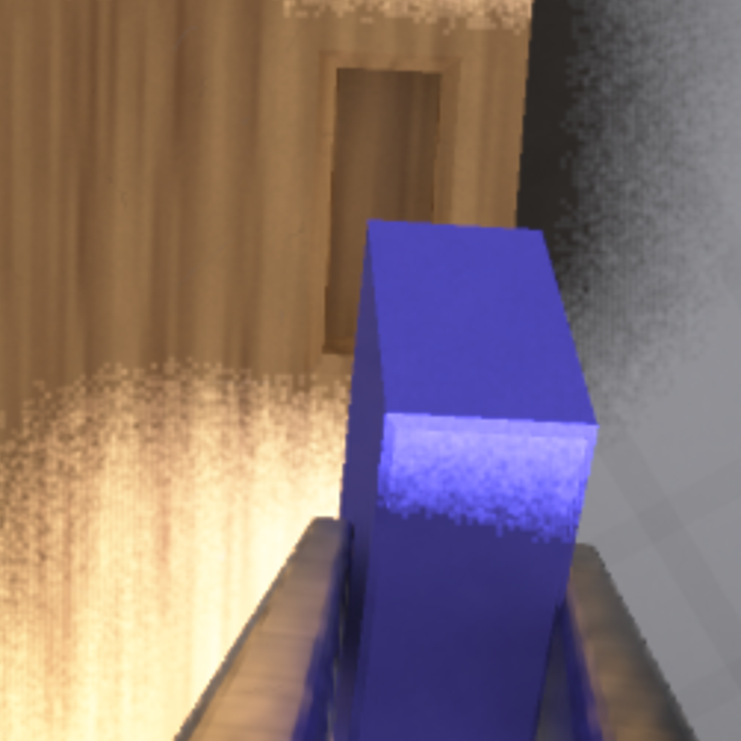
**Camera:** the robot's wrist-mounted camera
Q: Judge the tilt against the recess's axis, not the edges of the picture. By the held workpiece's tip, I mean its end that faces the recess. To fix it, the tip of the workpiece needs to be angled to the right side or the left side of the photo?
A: It needs to be angled to the right side.
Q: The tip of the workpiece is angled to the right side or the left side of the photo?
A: It is angled to the left side.
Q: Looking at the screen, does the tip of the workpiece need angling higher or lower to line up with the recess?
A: Lower
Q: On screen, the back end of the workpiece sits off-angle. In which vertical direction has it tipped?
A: Down
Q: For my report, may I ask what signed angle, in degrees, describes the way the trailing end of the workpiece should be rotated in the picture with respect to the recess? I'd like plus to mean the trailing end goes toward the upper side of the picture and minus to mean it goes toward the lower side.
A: +17.1°
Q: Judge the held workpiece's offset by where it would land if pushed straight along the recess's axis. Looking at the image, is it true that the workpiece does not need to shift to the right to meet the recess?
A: Yes
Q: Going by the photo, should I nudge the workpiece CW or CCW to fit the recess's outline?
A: Nudge it 1.8° CCW.
